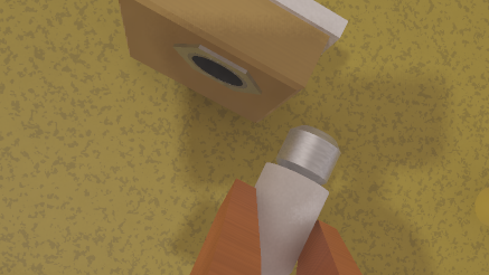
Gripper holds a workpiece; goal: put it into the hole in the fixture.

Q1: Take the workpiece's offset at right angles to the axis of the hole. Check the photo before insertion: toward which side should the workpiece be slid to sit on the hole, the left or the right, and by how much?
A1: The left, 34 mm
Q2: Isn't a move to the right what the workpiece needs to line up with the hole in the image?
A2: No
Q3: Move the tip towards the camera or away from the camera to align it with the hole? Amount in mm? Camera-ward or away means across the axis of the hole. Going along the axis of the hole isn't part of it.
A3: 8 mm away
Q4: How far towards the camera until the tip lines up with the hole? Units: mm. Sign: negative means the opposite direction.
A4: -8
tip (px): (318, 134)
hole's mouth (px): (217, 71)
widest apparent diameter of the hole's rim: 57 px
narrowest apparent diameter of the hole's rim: 14 px
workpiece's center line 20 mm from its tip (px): (288, 197)
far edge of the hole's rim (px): (217, 78)
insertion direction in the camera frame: [0.43, -0.90, 0.09]
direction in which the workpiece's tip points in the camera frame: [0.43, -0.90, 0.09]
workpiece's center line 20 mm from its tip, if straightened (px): (288, 197)
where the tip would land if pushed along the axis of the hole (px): (326, 119)
